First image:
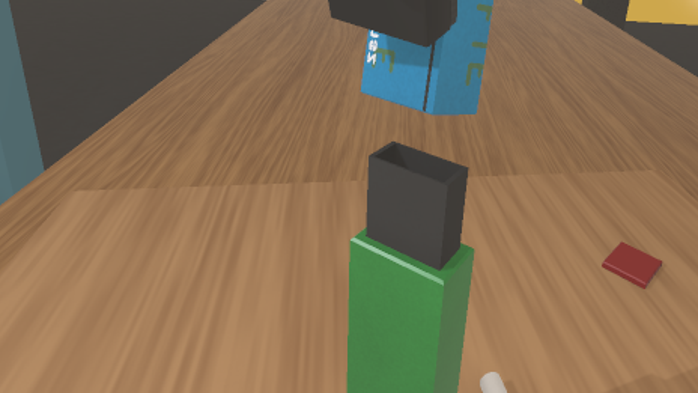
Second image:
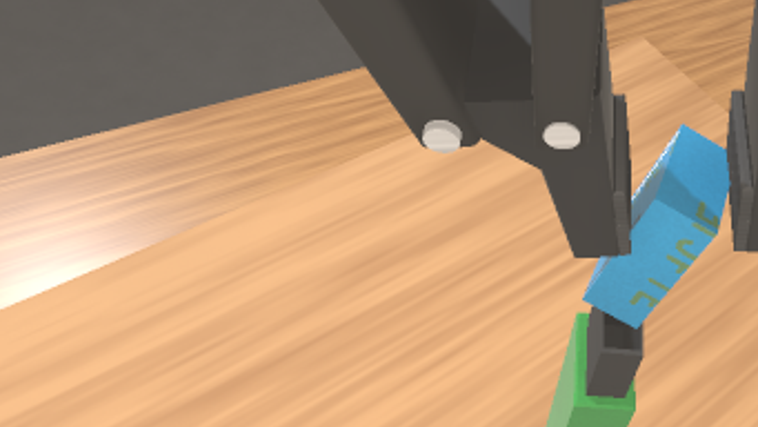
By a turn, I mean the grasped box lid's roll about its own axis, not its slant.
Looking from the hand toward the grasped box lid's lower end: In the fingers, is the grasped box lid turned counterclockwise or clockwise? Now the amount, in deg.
15.6° clockwise
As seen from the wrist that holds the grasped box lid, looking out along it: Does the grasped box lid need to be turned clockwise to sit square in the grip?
No
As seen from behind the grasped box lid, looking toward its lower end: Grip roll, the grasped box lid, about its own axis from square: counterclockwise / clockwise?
Clockwise
